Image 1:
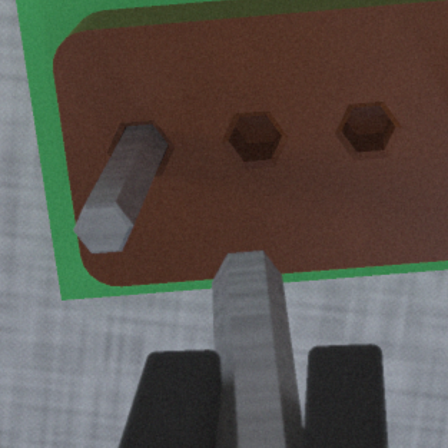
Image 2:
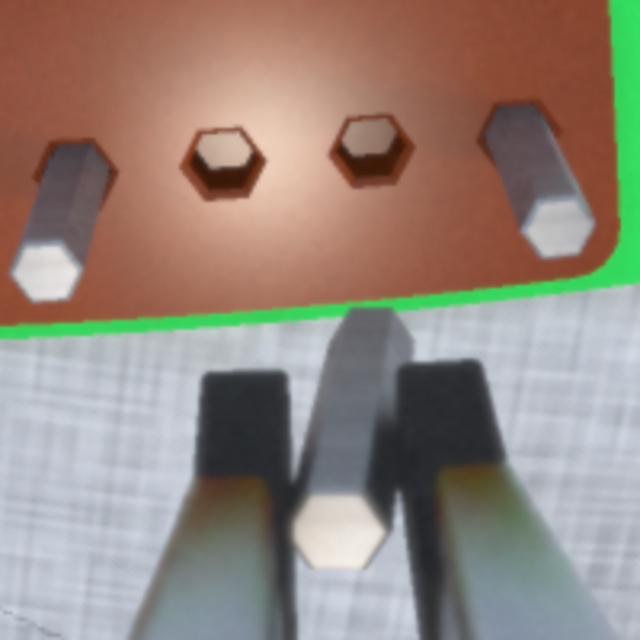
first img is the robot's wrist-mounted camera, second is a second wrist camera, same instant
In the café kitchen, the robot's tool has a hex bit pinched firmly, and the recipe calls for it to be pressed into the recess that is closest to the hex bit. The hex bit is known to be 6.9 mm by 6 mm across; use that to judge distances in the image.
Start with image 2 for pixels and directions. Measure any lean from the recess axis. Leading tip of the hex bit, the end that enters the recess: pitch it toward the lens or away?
Toward the lens
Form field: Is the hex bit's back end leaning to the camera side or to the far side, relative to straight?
The back end leans 5° to the camera side.
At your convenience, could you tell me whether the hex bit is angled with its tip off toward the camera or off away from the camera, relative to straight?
Away
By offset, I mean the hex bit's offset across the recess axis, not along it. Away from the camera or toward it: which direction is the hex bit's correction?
Toward the camera.
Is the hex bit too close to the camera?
No.
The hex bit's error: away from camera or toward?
Away from the camera.
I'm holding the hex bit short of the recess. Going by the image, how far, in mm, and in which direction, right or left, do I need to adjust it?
3 mm, right
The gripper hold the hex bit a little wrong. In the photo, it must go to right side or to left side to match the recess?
Right side
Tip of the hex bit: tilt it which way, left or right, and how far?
6° to the left
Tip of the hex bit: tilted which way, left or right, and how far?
6° to the right
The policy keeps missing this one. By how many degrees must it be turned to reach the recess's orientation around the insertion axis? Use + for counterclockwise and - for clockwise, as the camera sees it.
3°
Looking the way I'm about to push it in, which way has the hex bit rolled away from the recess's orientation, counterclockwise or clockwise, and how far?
Clockwise, 3°.
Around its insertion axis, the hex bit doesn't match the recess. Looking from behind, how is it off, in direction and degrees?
Clockwise by 3°
